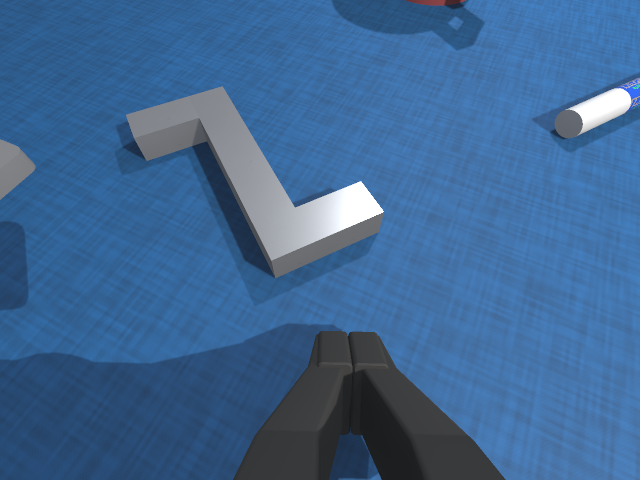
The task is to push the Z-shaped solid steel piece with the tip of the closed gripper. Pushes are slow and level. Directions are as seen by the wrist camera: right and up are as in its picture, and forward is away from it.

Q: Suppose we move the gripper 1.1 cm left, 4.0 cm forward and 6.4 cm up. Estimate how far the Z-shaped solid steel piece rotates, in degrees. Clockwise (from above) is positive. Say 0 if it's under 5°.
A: -12
